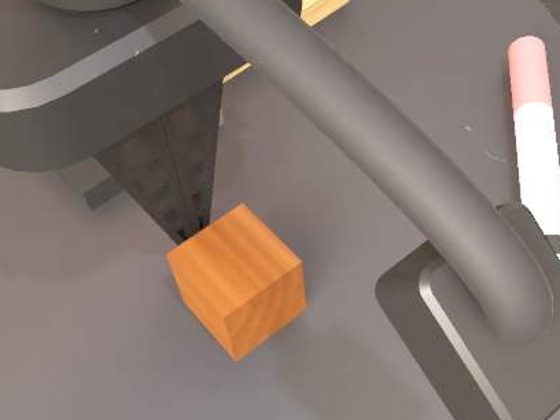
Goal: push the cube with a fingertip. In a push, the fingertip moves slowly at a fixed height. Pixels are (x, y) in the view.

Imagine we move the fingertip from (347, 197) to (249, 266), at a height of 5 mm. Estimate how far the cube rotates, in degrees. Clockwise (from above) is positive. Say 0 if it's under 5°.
-17
